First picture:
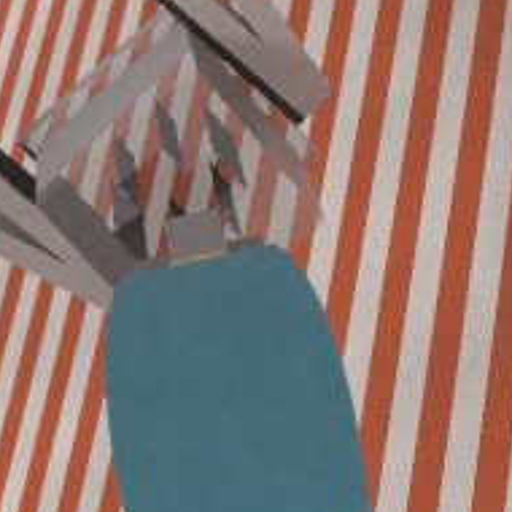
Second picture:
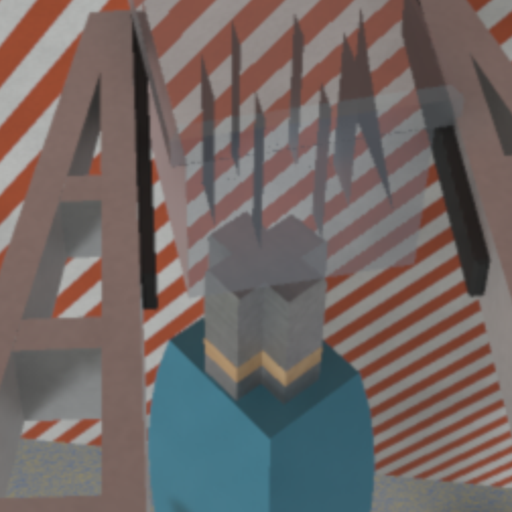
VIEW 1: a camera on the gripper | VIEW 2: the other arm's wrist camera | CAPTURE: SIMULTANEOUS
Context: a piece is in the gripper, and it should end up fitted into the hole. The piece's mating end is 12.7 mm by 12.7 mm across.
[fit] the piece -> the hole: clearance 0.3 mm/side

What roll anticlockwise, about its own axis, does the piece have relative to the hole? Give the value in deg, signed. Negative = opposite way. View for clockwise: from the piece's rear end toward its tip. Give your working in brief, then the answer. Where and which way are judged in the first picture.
Across its tip, its midline runs from (141, 283) to (261, 258)
Matched to the hole, that would run from (154, 308) to (248, 232)
So it's rolled about 29° clockwise
So: -29
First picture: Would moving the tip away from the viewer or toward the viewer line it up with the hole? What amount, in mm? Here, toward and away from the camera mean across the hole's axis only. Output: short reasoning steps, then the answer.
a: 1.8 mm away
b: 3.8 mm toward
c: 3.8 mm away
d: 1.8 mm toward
The first picture: tip at (201, 271), hole at (181, 214)
The second picture: tip at (266, 255), hole at (274, 197)
Let g be the gap along the axis, d the offset away from the first picture's camera, and s the offset to the right in the first picture
s ≈ 0.9 mm
In the first picture it looks 5.8 mm out along the axis: 0.35 g + 0.94 d - 0.01 s = 5.8
In the second picture it looks 6.3 mm out along the axis: 0.66 g - 0.53 d - 0.53 s = 6.3
Solving: g = 11.7 mm, d = 1.8 mm
So: d
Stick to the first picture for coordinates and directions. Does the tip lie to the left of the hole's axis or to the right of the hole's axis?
Right
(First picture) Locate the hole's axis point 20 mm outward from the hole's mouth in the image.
(194, 288)
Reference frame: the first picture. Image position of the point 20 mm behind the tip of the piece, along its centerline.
(216, 354)
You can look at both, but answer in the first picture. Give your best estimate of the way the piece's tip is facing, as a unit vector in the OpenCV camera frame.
[0.01, -0.55, 0.84]
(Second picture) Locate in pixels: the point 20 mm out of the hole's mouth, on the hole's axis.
(269, 318)
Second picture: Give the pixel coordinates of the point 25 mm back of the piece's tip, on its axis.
(261, 389)
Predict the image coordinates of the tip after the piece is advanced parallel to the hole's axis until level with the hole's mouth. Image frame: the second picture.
(269, 182)
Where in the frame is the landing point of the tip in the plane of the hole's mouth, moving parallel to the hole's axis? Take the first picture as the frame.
(193, 229)
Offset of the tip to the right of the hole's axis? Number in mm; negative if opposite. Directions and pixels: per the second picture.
-0.6
